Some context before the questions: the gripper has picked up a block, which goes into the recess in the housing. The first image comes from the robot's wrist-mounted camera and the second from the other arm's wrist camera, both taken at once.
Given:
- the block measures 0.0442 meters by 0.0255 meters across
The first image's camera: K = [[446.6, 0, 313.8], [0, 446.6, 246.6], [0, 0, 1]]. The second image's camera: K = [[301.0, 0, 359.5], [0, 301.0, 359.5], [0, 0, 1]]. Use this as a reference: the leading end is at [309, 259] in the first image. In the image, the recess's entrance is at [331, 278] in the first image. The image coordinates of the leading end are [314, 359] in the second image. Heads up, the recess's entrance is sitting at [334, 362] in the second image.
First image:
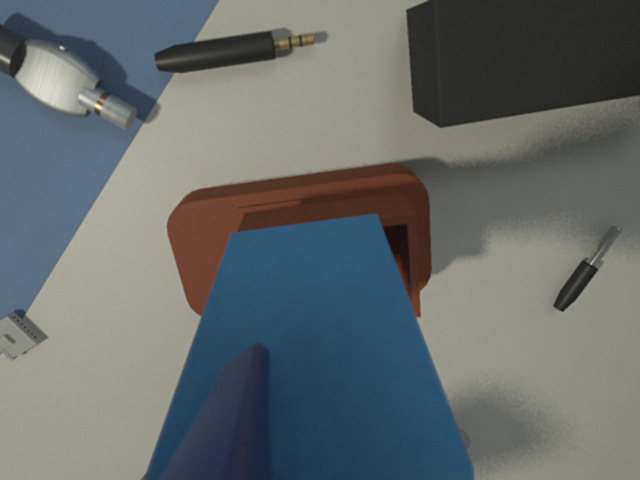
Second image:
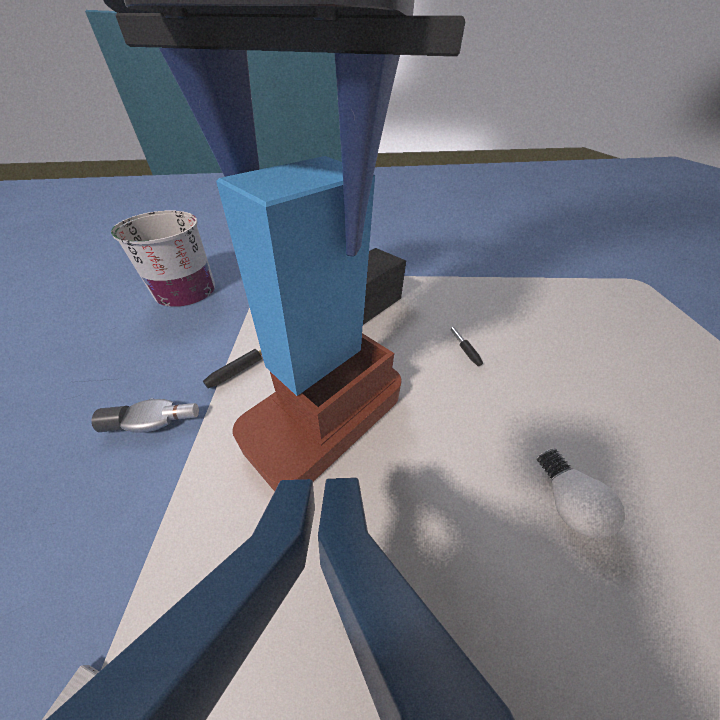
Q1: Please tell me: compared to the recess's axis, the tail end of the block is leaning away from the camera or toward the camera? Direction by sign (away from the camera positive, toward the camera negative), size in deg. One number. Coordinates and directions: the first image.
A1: +3
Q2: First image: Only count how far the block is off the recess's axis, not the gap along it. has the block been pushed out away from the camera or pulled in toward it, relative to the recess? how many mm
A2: pulled in toward the camera, 8 mm
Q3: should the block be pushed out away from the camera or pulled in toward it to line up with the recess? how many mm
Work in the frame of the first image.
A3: pushed out away from the camera, 8 mm
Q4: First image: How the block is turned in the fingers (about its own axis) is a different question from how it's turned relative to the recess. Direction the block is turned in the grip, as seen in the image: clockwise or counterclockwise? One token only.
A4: clockwise
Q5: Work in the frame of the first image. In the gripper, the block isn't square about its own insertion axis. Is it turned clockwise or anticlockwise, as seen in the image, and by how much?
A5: clockwise, 29°
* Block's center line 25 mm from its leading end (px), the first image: [310, 303]
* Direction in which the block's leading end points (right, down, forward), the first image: [-0.02, -0.45, 0.89]
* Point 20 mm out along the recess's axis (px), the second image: [332, 333]
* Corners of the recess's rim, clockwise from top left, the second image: [277, 372], [346, 327], [387, 353], [318, 407]
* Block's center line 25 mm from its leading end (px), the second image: [312, 323]
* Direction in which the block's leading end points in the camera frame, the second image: [-0.06, 0.68, 0.73]
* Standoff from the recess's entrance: 1 mm
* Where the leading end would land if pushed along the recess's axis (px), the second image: [315, 360]
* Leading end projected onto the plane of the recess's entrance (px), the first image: [309, 258]
